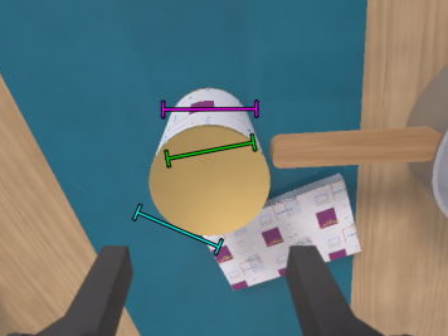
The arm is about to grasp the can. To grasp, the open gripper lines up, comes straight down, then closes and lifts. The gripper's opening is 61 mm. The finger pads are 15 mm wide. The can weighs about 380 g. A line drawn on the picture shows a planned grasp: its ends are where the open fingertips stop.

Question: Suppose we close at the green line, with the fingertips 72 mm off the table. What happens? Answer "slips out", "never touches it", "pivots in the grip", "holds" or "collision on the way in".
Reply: collision on the way in
